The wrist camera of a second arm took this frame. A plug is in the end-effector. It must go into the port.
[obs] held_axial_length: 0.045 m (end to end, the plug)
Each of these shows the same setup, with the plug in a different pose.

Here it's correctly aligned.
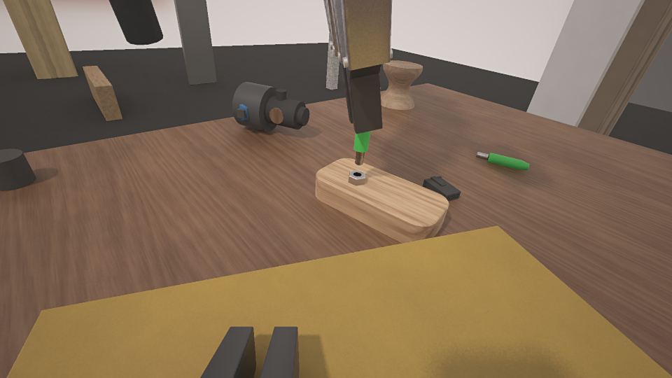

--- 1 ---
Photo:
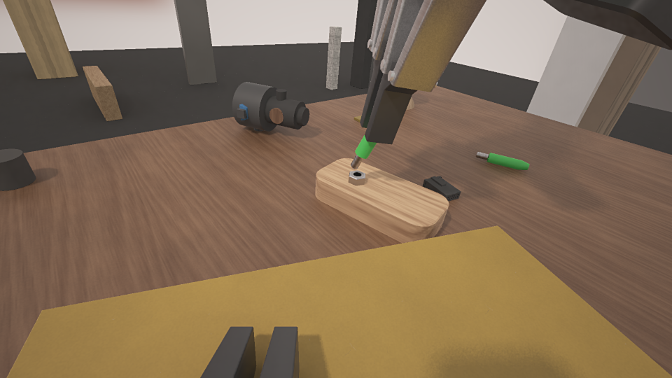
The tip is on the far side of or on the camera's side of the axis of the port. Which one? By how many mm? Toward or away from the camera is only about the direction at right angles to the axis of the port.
Camera's side, 1.7 mm
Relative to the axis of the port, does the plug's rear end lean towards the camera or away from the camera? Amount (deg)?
Towards, 2°
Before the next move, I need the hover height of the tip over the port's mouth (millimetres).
6.1 mm

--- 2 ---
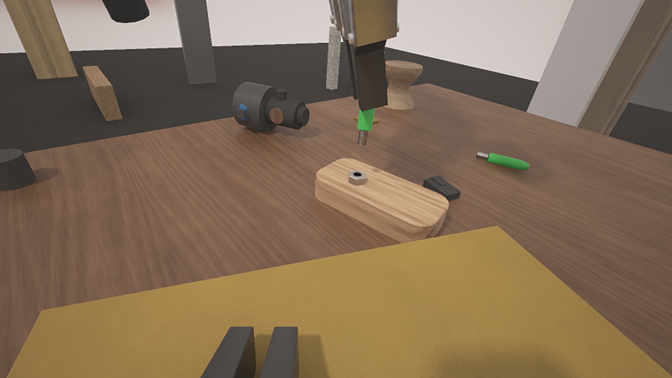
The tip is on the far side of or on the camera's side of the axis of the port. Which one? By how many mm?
Far side, 1.4 mm
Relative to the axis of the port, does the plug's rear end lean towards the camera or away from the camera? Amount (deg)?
Away, 9°
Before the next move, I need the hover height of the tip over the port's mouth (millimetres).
20.9 mm

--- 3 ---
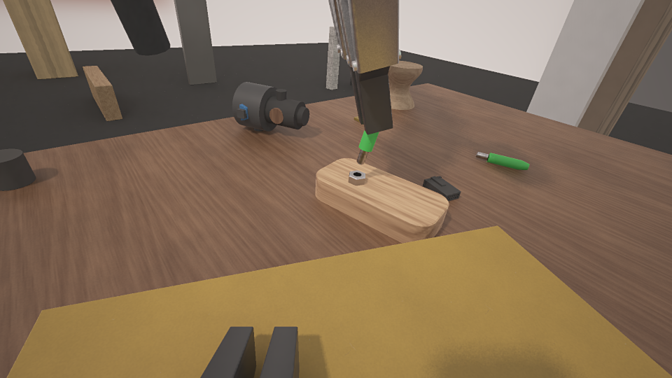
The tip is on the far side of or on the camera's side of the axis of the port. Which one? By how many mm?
Far side, 0.8 mm
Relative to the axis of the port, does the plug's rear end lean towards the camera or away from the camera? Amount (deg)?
Away, 3°
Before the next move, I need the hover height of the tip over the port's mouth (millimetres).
8.2 mm

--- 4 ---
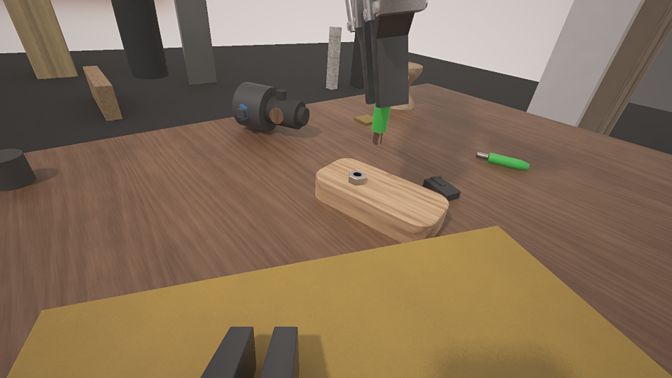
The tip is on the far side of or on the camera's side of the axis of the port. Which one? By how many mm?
Camera's side, 0.9 mm
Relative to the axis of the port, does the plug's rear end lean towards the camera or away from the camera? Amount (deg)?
Towards, 13°
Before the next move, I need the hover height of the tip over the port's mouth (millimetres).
24.7 mm

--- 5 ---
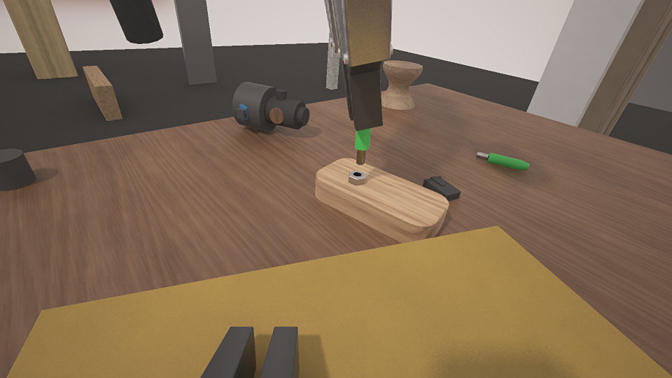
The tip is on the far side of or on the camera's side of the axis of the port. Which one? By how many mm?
Camera's side, 2.9 mm
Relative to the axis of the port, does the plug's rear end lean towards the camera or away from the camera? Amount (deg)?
Away, 7°
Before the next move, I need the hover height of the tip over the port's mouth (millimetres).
9.5 mm
